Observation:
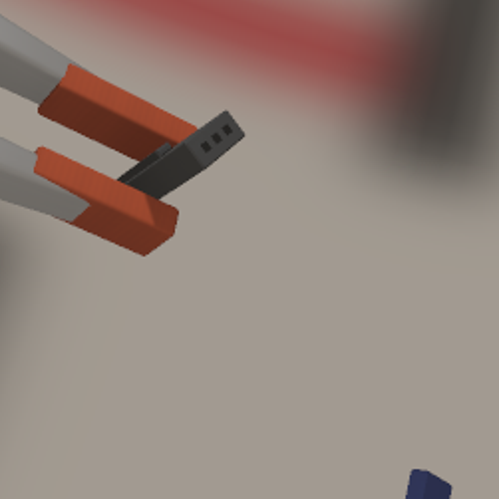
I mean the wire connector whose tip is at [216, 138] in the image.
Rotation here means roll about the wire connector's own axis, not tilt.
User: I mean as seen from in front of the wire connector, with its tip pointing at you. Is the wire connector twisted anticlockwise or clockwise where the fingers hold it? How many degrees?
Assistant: 31° clockwise
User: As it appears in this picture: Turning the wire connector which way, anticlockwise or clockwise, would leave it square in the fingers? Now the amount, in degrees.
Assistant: 31° anticlockwise
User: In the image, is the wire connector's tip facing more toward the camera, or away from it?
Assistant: Toward
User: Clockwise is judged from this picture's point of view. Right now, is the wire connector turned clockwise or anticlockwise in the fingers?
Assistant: Clockwise
